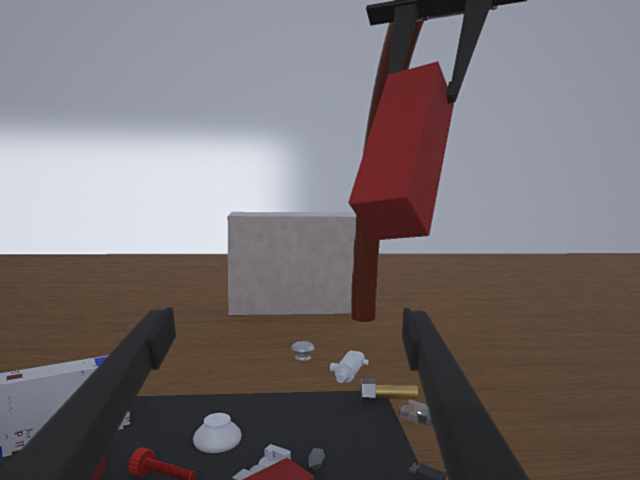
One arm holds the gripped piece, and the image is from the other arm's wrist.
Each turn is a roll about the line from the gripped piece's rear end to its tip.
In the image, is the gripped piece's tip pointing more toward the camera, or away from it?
toward
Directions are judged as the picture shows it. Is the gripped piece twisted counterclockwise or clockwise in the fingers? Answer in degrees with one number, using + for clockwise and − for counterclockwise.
-10
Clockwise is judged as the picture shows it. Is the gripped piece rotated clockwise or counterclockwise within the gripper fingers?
counterclockwise
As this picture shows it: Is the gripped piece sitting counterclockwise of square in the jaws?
yes
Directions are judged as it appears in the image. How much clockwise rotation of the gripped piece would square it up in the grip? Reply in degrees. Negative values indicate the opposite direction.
+10
